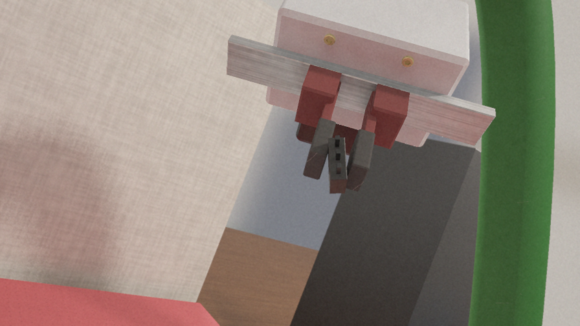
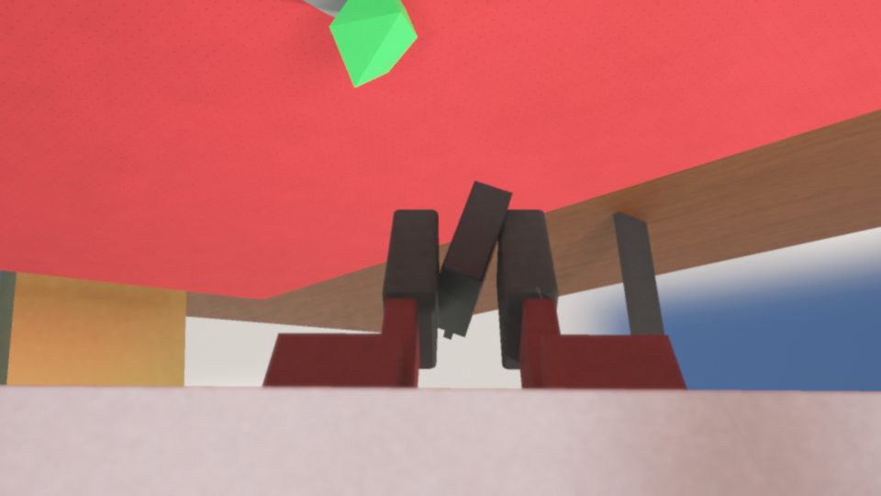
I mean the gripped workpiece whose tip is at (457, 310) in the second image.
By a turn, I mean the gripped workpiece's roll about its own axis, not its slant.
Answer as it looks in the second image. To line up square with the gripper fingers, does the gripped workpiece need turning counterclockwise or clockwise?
counterclockwise

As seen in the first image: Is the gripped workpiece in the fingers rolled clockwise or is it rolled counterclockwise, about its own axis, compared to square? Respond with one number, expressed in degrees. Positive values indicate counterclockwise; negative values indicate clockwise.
18

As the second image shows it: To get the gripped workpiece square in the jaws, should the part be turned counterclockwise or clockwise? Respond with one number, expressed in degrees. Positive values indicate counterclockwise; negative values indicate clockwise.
18

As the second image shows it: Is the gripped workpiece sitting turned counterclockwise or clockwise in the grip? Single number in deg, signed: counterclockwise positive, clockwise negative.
-18
